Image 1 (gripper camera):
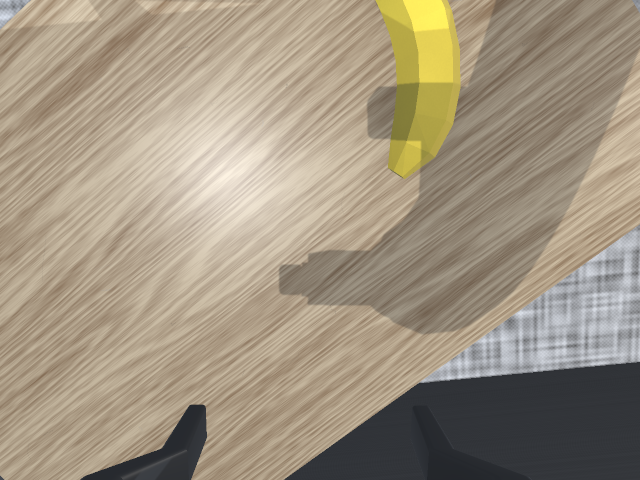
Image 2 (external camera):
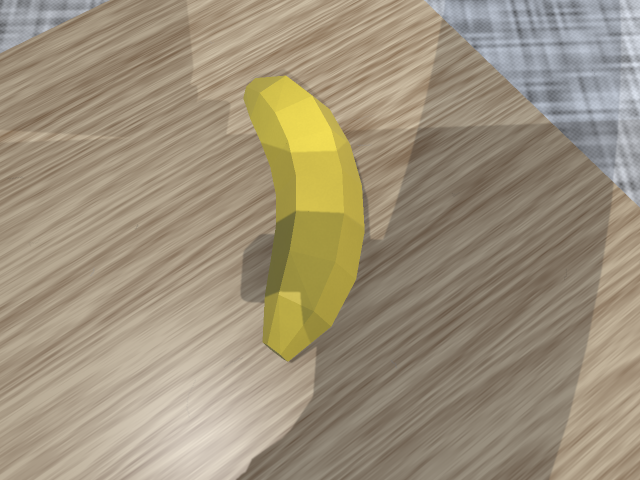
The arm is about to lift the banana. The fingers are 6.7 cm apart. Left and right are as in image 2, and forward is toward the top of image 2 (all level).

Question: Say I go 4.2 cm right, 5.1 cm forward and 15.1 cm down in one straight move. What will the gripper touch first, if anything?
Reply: The table
